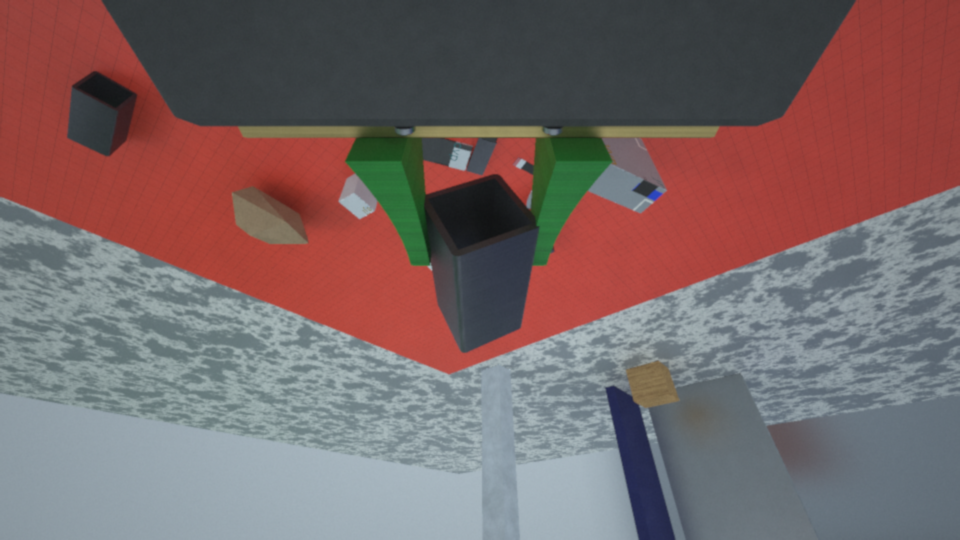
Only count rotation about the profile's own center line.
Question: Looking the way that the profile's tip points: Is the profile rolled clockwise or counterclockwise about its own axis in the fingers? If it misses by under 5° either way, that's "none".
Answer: Counterclockwise
